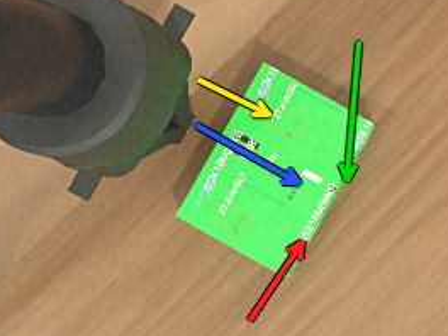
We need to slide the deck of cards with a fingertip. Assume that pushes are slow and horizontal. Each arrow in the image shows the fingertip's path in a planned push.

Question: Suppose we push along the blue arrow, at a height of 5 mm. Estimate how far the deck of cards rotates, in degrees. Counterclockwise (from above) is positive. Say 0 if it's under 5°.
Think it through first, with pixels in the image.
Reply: The push goes from (197, 125) to (298, 182).
In the image, it goes mostly right.
The center of mass is at (276, 170).
The push's line passes through the center of mass.
Pushing right, through the center of mass, slides it with almost no turn.
Answer: 0
